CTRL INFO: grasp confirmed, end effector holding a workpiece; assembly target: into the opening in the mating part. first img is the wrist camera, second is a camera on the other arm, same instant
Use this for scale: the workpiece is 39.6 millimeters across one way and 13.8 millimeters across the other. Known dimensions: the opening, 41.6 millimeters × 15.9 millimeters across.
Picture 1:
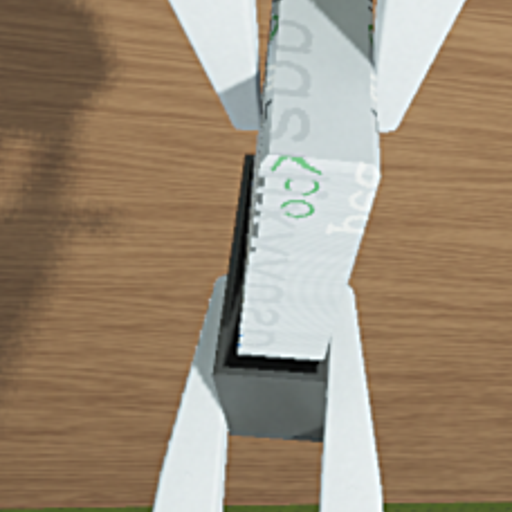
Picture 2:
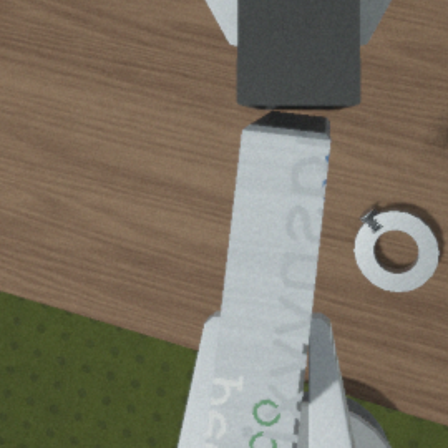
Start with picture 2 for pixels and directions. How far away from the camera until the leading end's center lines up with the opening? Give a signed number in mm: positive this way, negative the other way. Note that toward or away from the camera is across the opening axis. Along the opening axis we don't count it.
0

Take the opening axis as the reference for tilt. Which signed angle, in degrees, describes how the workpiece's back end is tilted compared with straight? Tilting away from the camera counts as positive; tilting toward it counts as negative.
+5°

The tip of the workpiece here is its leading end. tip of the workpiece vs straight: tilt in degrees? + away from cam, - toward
-5°

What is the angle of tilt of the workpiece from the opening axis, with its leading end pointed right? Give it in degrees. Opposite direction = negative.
6

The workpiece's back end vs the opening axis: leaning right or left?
left

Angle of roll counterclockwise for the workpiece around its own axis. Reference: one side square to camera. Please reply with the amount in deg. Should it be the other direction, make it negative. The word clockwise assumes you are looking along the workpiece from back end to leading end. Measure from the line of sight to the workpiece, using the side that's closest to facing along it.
3

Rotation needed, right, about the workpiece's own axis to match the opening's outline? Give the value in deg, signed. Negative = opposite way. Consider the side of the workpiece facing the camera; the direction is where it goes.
3

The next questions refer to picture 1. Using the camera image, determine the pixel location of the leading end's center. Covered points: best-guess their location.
[285, 253]

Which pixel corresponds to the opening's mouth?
[281, 257]

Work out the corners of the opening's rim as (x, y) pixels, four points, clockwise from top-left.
[251, 159], [331, 164], [317, 374], [222, 367]

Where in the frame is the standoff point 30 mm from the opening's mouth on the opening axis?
[275, 166]

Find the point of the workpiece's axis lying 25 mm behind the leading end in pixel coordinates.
[301, 169]

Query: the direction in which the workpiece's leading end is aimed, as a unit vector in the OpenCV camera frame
[-0.11, 0.65, 0.76]

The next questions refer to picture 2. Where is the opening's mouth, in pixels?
[298, 108]

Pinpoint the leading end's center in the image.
[294, 120]

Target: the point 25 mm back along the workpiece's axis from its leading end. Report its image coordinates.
[279, 253]

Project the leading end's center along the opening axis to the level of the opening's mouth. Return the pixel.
[294, 108]

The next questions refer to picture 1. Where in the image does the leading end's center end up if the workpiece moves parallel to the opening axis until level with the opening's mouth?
[286, 259]

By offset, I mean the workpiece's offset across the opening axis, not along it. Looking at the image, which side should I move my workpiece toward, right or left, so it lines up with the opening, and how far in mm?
Left, 1 mm
